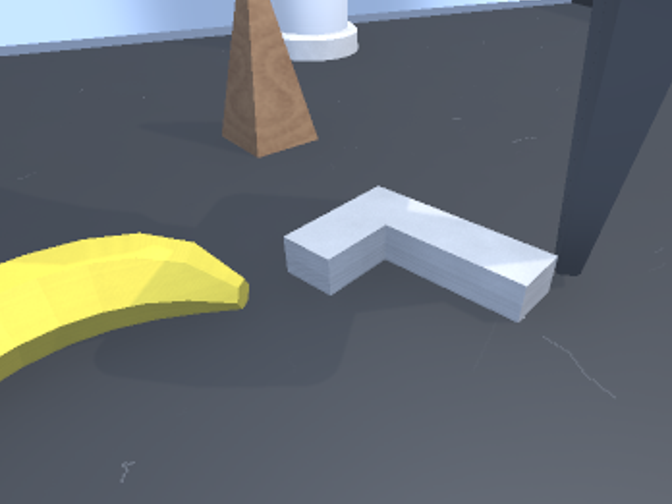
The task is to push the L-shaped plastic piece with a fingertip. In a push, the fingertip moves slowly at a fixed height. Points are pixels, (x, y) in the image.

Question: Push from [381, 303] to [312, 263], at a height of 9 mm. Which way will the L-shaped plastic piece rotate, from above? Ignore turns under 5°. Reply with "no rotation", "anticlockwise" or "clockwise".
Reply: clockwise
